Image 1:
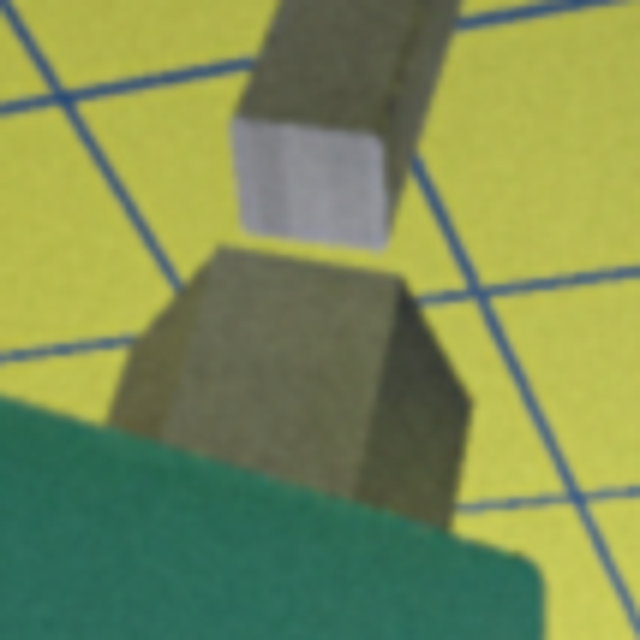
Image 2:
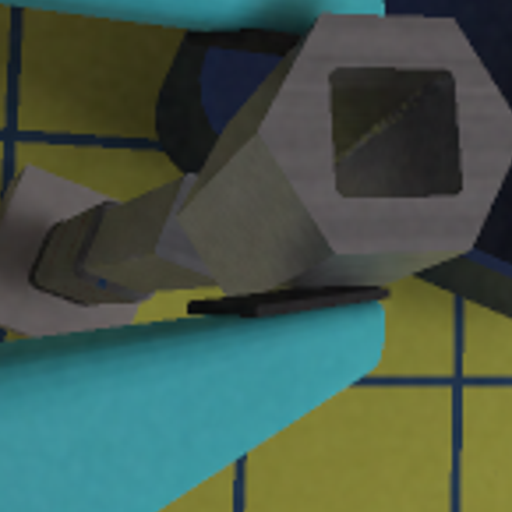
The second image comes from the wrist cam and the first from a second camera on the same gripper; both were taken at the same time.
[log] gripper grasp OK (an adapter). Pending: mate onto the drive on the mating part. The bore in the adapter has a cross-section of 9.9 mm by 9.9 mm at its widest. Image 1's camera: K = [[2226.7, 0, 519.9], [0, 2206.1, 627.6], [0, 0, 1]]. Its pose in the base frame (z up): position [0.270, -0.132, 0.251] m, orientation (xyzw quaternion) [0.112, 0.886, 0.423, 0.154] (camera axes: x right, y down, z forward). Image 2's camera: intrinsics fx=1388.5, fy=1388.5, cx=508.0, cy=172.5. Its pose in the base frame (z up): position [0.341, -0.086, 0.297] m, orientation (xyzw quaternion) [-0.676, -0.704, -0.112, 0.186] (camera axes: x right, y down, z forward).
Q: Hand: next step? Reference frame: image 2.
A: Swing the adapter's back end 2 degrees right and 6 degrees down in the image, pivoting on its leading end. Twist it 23 degrees clockwise, as seen from its back end. Move the adapter 4.3 mm left and 0.8 mm down in the image. Then slide it straight on.
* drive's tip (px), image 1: (309, 186)
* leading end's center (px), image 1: (303, 371)
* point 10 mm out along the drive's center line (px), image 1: (269, 297)
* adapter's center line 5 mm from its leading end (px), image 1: (288, 428)
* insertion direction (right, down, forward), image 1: [0.18, -0.78, 0.59]
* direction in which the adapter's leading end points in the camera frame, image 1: [0.10, -0.75, 0.66]
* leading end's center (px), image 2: (281, 216)
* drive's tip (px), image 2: (211, 229)
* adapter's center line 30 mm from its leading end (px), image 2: (365, 154)
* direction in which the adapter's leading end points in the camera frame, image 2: [-0.37, 0.19, 0.91]
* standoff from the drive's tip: 12.1 mm
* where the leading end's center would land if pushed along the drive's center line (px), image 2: (251, 223)
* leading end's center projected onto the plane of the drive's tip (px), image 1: (348, 235)

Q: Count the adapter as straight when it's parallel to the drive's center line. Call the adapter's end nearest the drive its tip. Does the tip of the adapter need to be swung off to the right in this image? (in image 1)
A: Yes.

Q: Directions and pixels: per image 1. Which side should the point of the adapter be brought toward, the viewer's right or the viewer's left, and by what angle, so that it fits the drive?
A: The viewer's right, 3°
